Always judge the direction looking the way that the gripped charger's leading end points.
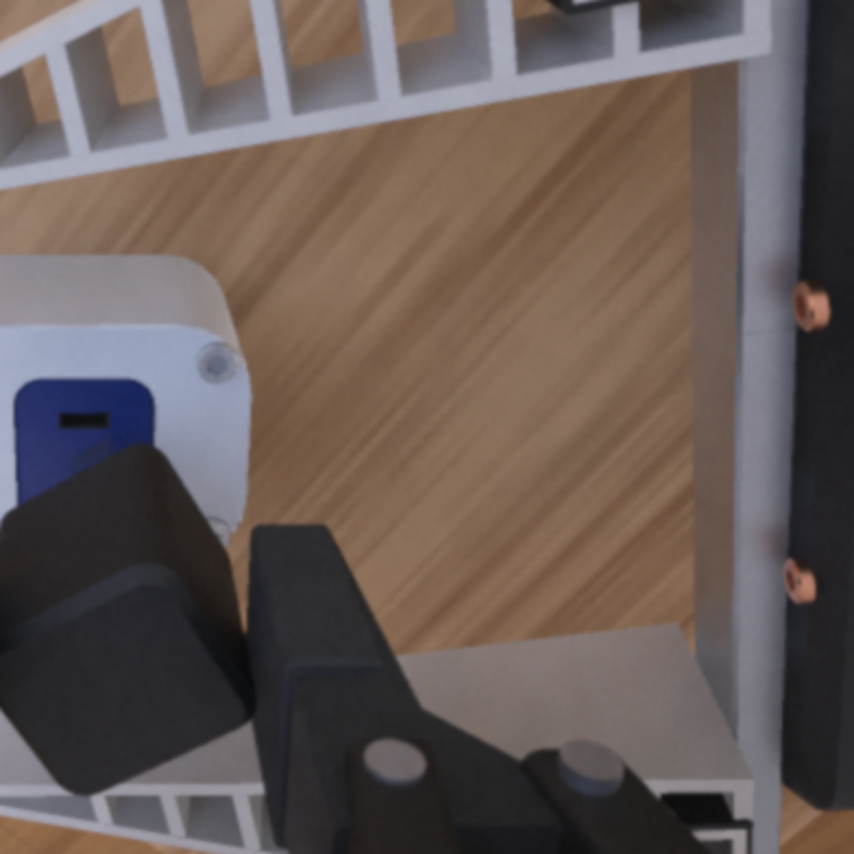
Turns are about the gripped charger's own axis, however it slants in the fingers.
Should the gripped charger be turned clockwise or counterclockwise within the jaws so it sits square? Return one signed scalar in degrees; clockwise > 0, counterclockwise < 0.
+30

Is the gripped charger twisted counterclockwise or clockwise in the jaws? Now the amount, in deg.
Counterclockwise, 30°

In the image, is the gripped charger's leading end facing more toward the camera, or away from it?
Away
